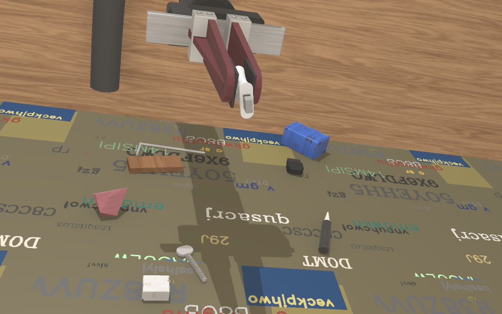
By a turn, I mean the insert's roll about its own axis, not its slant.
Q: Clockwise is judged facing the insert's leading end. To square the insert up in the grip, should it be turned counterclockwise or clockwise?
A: Clockwise
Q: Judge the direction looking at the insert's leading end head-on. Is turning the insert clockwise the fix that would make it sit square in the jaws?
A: Yes
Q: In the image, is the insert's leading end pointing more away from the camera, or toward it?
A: Toward
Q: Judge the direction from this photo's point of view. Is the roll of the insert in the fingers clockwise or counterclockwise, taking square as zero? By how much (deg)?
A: Counterclockwise, 12°
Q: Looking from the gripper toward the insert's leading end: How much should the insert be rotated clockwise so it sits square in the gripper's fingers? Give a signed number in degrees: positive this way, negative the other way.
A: -12
